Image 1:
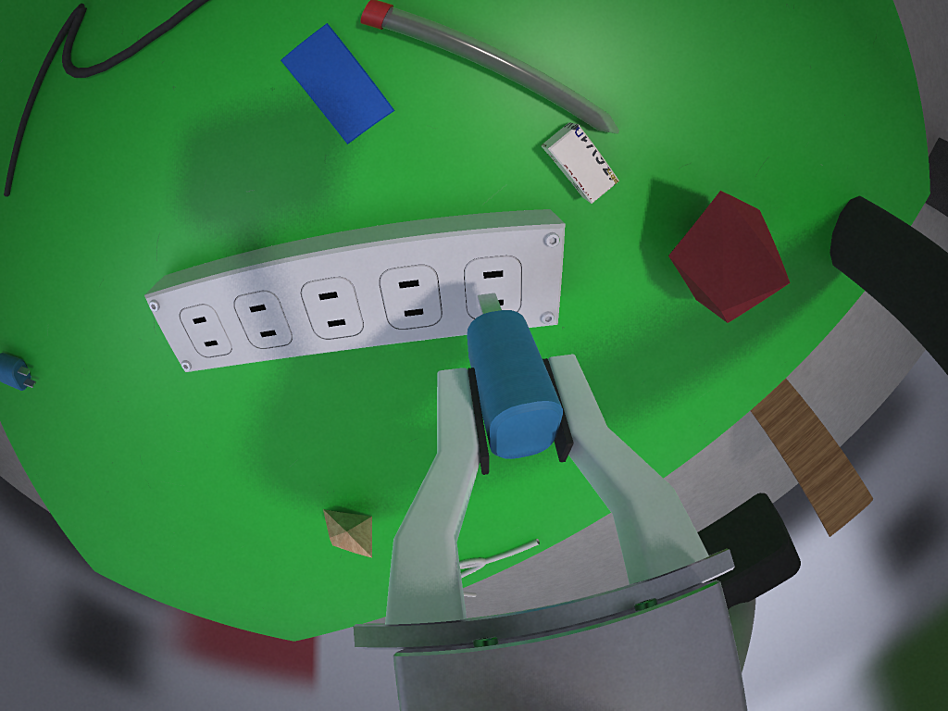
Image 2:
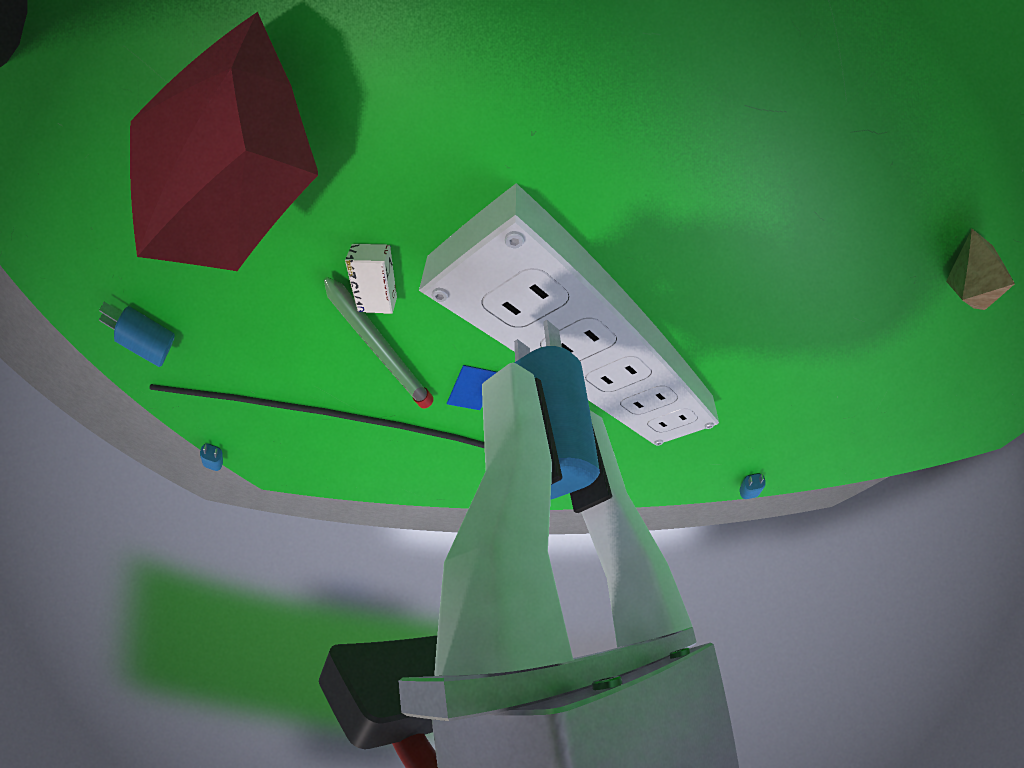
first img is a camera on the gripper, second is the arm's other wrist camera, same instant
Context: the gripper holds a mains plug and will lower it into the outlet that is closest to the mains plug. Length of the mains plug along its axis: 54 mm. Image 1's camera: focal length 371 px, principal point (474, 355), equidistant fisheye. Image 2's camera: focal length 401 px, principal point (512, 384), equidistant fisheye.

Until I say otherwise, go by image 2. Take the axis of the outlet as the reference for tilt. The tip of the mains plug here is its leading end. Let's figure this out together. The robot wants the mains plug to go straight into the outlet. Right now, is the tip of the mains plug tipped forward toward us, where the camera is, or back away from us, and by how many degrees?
Back away from us, 6 degrees.
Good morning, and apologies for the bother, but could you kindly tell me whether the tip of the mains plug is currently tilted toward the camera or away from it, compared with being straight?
Away
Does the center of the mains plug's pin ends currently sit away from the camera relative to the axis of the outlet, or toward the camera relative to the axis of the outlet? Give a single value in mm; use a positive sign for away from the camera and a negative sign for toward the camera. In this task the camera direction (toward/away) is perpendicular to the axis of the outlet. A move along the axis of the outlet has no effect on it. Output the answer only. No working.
3
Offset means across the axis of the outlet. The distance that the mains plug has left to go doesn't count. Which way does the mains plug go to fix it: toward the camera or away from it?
Toward the camera, 3 mm.
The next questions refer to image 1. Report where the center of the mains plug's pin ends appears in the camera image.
(486, 309)
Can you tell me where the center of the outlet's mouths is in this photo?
(493, 289)
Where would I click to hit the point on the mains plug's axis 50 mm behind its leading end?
(523, 425)
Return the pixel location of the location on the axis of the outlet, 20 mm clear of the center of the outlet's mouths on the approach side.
(503, 317)
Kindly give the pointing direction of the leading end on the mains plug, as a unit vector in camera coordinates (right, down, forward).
[-0.17, -0.70, 0.69]
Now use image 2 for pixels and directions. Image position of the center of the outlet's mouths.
(525, 300)
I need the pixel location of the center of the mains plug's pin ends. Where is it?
(536, 334)
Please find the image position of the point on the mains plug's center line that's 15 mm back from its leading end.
(539, 369)
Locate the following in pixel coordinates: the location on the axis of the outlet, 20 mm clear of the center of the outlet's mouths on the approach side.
(525, 346)
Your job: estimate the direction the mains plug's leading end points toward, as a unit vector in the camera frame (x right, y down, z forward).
[-0.03, -0.79, 0.62]
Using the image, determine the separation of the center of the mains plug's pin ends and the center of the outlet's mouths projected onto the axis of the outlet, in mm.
13 mm
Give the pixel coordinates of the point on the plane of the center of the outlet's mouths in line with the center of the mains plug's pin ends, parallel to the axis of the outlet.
(535, 306)
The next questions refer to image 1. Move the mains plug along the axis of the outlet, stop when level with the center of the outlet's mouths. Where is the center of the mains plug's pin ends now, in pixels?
(481, 292)
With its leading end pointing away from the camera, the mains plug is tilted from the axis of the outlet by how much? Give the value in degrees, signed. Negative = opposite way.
-7
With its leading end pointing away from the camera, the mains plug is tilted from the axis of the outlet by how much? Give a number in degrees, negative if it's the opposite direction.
-7
